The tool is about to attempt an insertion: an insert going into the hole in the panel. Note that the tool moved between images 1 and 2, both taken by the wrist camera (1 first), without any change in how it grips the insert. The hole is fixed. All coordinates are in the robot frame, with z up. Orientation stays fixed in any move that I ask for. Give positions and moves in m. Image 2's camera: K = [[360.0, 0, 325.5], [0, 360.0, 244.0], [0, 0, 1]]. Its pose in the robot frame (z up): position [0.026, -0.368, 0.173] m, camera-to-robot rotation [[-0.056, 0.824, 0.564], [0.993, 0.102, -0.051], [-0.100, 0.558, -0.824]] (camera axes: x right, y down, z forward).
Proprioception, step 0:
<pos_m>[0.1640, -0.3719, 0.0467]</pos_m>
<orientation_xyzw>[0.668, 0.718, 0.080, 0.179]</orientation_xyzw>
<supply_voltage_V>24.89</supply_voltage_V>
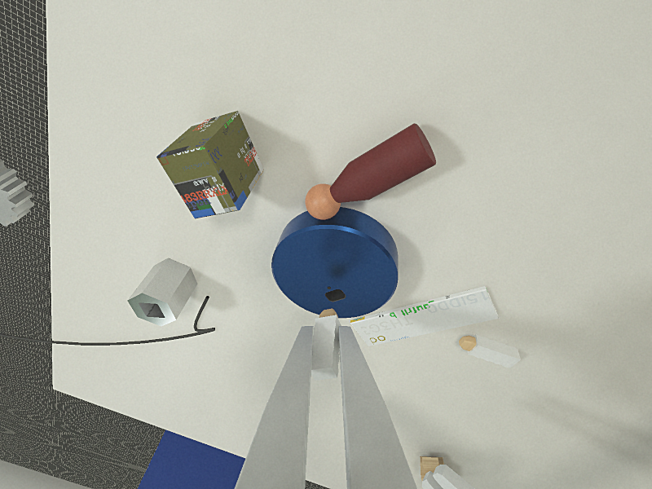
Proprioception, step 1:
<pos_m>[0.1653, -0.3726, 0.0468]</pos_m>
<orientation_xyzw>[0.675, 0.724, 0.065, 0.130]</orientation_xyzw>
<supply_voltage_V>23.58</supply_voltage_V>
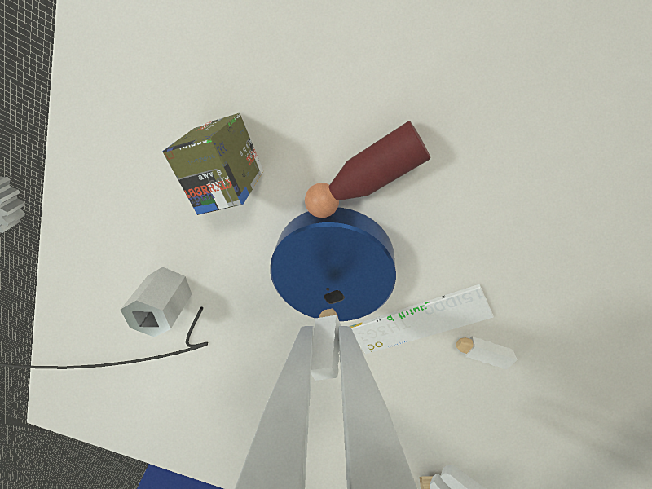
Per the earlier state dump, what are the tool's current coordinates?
[0.1653, -0.3726, 0.0468]
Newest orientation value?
[0.675, 0.724, 0.065, 0.130]
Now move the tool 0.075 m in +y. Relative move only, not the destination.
[0.0000, 0.0750, 0.0000]
